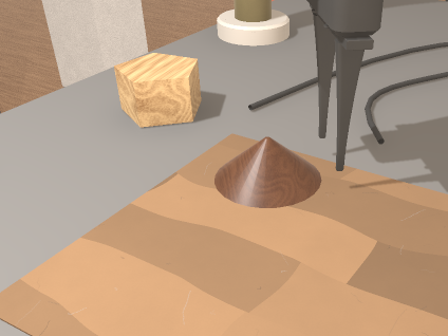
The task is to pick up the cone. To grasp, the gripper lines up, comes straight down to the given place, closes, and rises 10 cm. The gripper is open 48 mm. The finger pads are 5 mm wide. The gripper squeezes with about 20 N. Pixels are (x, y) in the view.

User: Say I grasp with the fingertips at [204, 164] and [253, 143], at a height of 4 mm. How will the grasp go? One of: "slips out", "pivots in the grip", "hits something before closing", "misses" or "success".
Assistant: misses
